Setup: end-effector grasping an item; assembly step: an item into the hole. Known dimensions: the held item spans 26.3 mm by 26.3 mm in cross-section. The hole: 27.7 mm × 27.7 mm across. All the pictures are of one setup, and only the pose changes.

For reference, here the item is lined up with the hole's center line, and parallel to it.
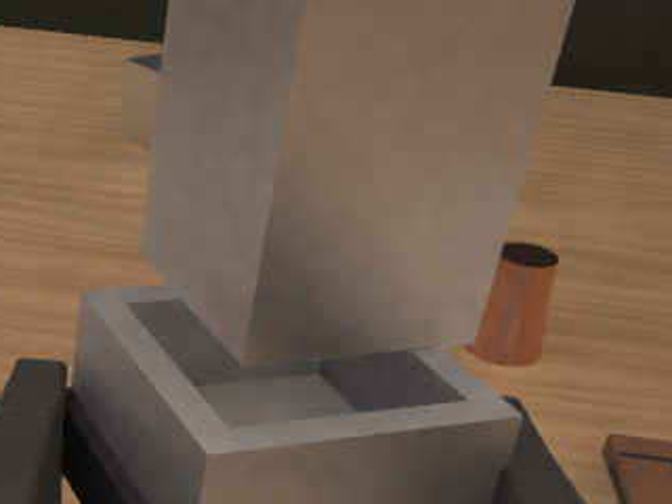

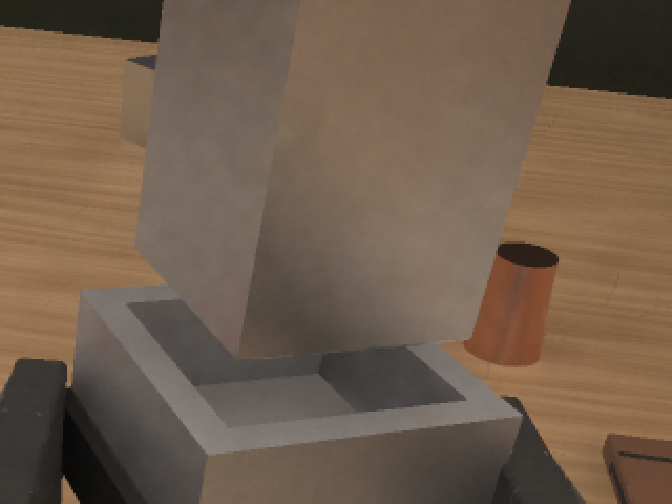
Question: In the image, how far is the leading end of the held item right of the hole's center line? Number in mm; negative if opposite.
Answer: -1
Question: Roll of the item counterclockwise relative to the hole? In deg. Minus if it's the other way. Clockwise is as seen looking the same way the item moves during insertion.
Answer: 0
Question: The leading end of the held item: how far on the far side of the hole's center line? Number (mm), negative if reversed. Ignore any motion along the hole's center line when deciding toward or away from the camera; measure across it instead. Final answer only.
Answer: 0
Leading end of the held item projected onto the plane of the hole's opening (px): (283, 350)
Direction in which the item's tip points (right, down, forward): [-0.10, 0.83, 0.55]
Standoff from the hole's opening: 7 mm

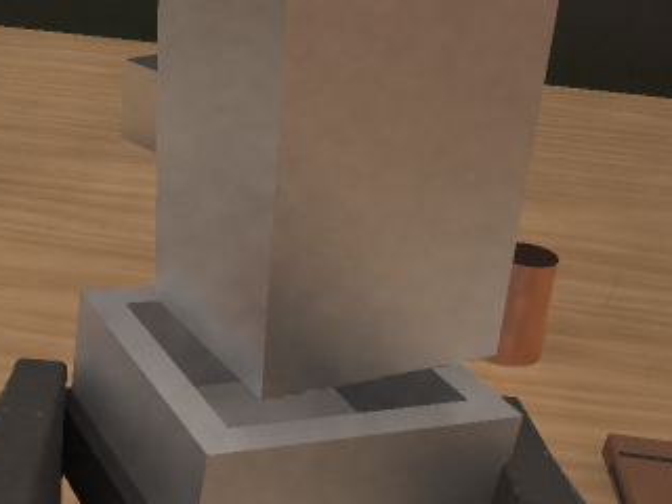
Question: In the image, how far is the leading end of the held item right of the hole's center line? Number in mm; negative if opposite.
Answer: 2
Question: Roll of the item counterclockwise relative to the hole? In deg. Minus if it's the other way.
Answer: 0
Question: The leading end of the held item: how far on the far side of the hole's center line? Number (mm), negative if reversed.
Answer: -1
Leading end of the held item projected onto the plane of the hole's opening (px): (310, 357)
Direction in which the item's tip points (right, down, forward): [0.01, 0.85, 0.52]
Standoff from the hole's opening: 3 mm

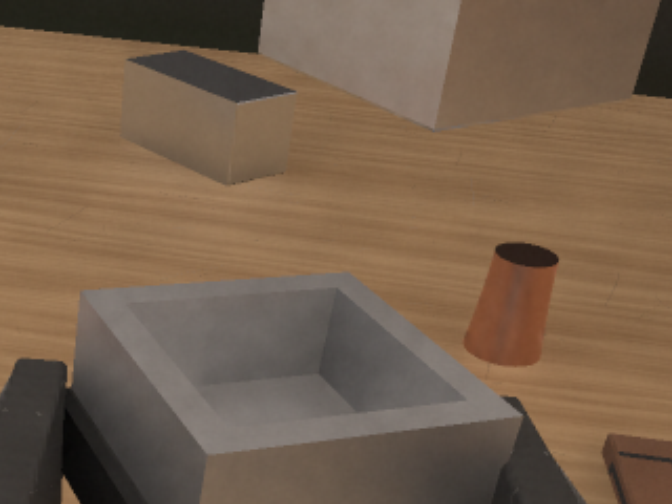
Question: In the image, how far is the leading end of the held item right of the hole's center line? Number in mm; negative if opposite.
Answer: 9
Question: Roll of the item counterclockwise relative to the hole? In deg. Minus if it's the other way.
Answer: 10
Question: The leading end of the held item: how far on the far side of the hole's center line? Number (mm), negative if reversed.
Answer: 10
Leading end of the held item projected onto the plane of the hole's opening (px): (378, 328)
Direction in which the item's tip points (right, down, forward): [-0.06, 0.83, 0.56]
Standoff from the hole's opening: 28 mm

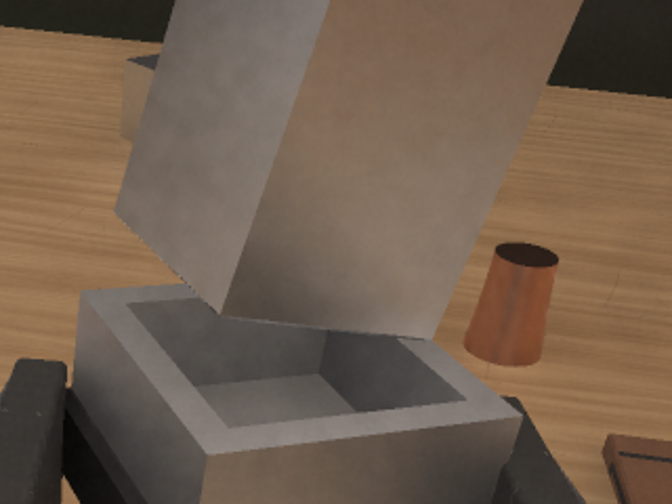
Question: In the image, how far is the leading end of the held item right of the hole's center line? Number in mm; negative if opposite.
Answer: -4
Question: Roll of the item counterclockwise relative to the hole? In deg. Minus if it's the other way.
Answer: 2
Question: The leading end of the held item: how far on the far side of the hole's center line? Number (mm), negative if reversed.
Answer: 2
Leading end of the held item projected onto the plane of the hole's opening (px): (256, 334)
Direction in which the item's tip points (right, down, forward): [-0.28, 0.84, 0.46]
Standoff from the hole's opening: 7 mm

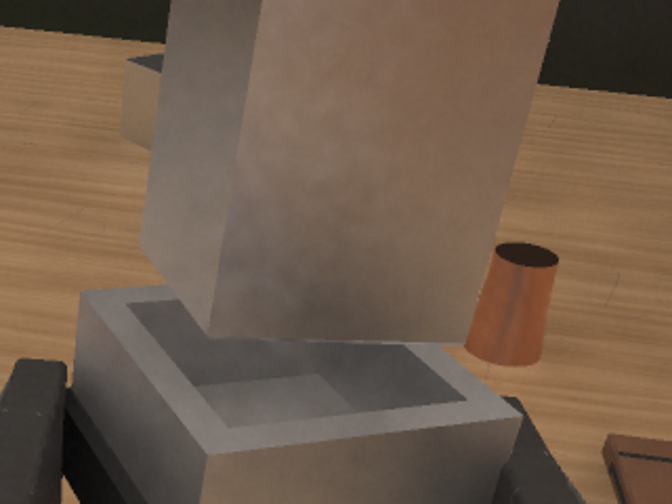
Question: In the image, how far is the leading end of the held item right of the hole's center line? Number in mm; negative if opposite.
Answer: -1
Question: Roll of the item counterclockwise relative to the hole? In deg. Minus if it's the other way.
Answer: -9
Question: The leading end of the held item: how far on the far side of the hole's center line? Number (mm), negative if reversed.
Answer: -3
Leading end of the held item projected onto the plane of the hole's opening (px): (278, 359)
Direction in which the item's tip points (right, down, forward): [-0.12, 0.88, 0.47]
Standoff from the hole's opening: 8 mm
